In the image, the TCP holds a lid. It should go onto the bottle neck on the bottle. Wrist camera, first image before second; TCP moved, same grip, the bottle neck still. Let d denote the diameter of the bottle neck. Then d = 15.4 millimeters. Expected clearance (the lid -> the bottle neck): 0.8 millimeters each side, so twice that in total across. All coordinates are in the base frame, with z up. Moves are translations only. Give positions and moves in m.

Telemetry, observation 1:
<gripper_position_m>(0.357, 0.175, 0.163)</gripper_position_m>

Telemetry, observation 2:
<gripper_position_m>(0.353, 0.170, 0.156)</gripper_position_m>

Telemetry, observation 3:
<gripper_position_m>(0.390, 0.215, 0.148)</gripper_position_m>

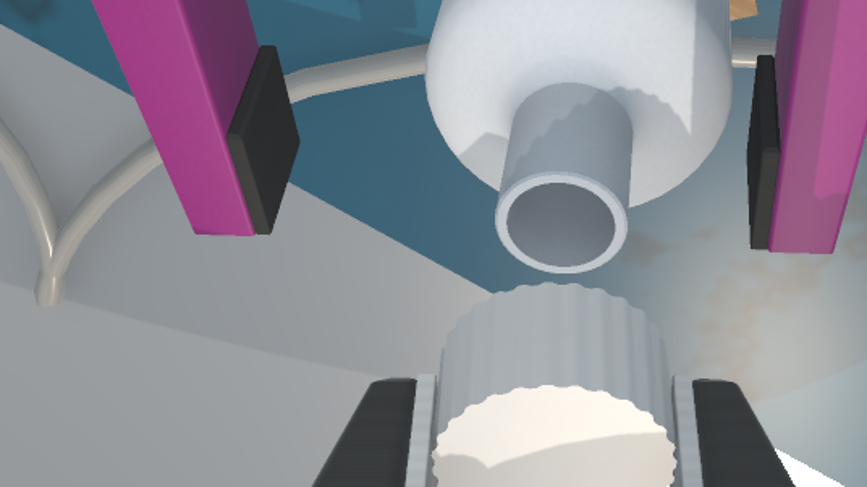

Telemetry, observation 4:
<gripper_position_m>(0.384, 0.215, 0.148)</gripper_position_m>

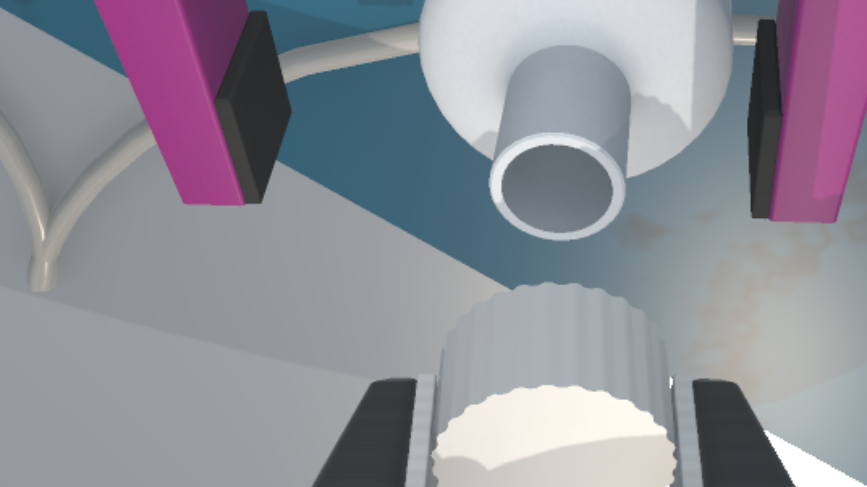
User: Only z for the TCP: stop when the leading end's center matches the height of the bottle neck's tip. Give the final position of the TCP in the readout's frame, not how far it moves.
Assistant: (0.384, 0.215, 0.118)
